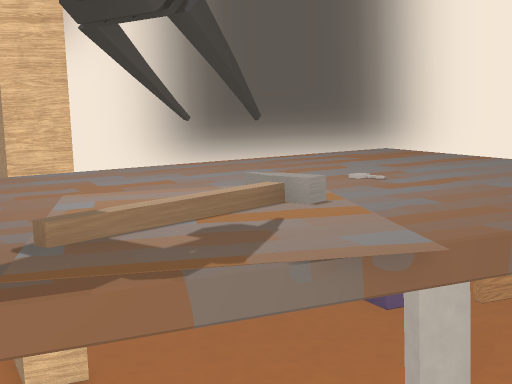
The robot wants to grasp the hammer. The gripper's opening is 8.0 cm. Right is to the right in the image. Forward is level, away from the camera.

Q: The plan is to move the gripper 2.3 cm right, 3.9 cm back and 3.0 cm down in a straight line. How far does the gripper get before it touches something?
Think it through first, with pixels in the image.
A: Path of the gripper's tip: (221, 119) to (250, 158)
Height above the table: 7.5 cm to 4.5 cm
Nothing is in the way.
Answer: All the way
